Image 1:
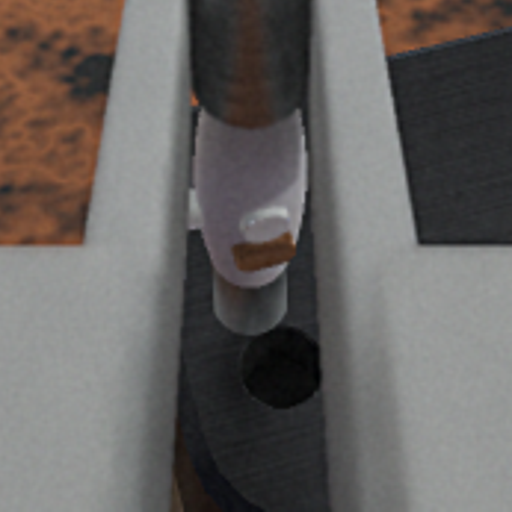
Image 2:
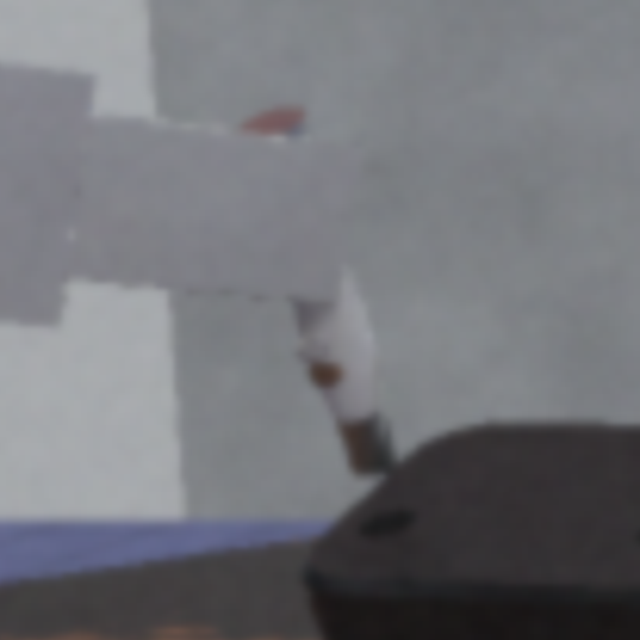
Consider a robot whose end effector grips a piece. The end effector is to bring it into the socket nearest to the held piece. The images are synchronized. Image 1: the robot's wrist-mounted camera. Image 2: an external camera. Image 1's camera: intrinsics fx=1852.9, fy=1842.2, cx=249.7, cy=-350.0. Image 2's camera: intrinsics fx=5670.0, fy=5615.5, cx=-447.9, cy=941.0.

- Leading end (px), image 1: (250, 301)
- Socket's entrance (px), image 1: (281, 366)
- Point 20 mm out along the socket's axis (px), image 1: (284, 239)
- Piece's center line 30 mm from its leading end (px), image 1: (250, 85)
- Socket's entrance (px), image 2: (387, 523)
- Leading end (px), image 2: (375, 466)
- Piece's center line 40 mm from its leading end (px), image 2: (286, 167)
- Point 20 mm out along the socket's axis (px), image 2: (343, 376)
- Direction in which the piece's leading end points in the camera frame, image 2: [0.32, 0.84, 0.44]
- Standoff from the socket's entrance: 6 mm
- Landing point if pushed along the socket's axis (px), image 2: (388, 510)
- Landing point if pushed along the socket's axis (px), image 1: (250, 336)

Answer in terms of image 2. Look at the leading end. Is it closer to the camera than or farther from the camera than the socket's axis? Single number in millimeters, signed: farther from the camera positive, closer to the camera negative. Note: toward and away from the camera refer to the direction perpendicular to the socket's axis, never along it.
3

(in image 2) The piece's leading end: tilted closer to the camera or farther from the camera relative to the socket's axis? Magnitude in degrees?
0 deg
